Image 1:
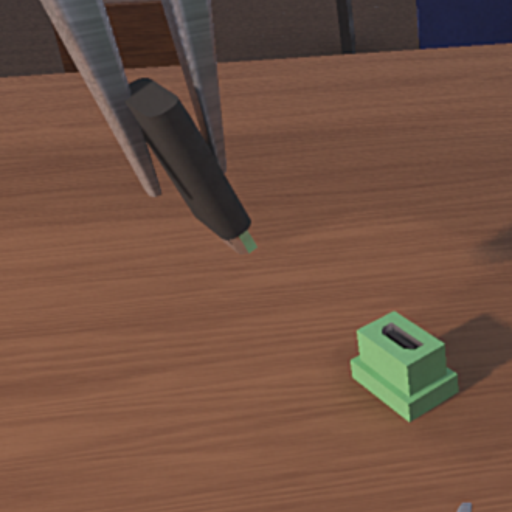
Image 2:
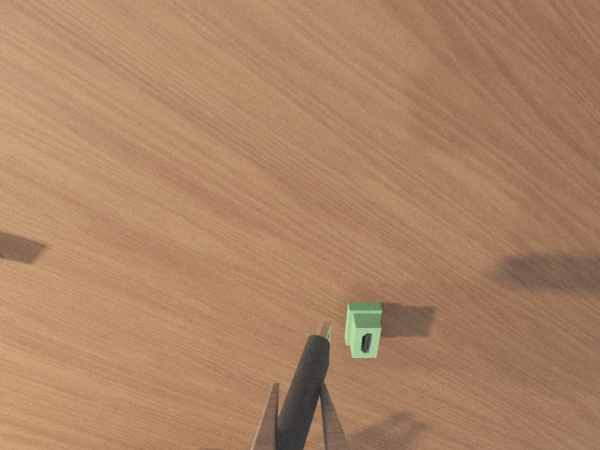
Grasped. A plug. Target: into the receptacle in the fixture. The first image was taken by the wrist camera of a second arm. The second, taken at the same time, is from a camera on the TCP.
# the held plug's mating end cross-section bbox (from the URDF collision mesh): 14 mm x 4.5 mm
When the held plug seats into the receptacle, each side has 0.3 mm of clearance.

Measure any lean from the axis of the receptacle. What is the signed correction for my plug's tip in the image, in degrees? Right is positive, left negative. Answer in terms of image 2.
-20°

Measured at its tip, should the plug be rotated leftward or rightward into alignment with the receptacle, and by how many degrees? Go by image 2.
Leftward, 20°

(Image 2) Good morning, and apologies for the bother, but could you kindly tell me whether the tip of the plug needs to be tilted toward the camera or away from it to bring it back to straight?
Away

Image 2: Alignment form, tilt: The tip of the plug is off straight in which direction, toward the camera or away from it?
The tip is off straight by 3° toward the camera.

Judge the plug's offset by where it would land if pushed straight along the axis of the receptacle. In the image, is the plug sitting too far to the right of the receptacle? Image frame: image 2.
No

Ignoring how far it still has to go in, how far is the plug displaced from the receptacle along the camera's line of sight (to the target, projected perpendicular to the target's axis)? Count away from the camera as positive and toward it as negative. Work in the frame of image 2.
-40 mm

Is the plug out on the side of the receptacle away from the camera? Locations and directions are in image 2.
No

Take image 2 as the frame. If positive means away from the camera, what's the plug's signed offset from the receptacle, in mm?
-40 mm
